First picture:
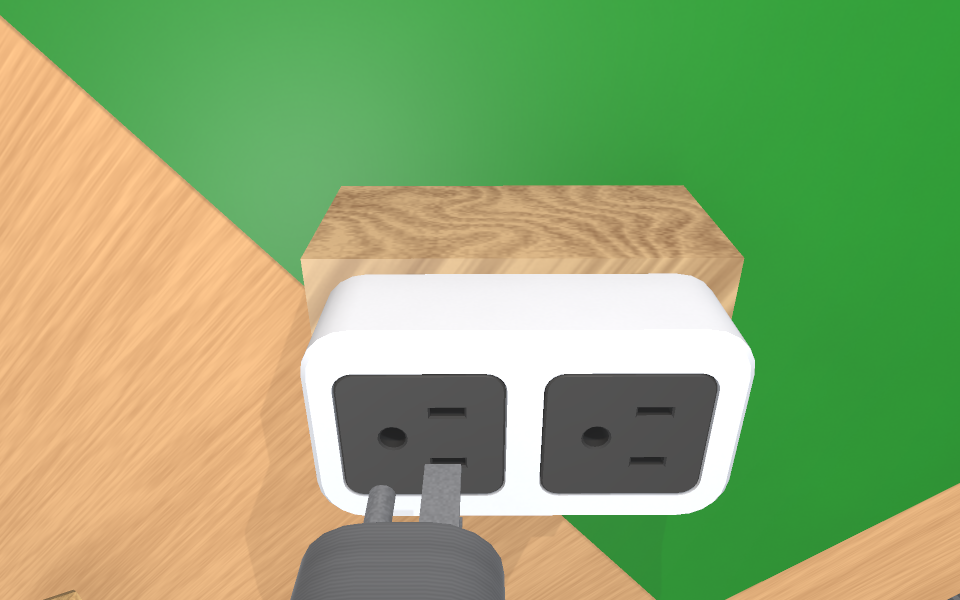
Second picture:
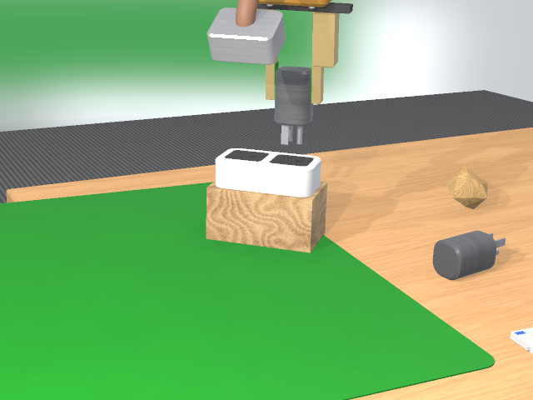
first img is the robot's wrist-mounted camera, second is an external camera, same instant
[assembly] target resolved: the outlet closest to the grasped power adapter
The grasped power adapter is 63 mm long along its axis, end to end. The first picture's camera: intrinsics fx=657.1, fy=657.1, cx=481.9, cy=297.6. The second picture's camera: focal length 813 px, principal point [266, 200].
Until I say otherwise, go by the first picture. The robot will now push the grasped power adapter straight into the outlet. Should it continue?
Yes. It's lined up and straight, so push it straight in.
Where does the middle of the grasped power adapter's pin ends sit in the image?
[415, 492]
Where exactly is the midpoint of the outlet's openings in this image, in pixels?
[422, 438]
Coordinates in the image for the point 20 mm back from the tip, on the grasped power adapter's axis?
[404, 589]
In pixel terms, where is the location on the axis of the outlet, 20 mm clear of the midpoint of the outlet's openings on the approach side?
[413, 516]
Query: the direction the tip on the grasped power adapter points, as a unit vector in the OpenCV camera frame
[0.00, -0.47, 0.88]
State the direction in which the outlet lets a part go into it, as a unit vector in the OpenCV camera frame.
[-0.01, -0.48, 0.88]
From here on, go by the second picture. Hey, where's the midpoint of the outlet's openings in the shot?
[291, 160]
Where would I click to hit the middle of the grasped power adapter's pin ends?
[292, 143]
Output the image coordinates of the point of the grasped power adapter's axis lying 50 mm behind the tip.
[294, 85]
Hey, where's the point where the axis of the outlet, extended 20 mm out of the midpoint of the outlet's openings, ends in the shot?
[292, 137]
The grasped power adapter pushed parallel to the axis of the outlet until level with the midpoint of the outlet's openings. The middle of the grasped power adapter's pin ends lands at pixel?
[292, 160]
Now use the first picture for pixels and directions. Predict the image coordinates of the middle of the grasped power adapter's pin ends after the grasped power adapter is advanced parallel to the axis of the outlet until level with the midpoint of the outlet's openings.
[421, 438]
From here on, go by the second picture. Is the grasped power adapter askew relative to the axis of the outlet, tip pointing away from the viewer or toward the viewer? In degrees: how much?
away, 0.2°
